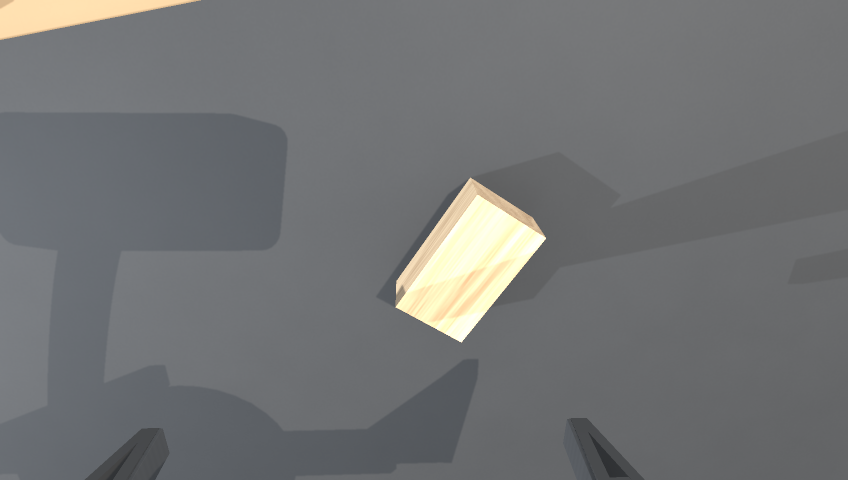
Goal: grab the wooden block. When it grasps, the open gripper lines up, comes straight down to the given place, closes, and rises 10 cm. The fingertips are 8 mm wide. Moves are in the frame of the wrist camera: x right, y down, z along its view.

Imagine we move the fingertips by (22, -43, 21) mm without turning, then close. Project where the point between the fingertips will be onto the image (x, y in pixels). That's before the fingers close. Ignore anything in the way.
(453, 261)

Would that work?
Yes
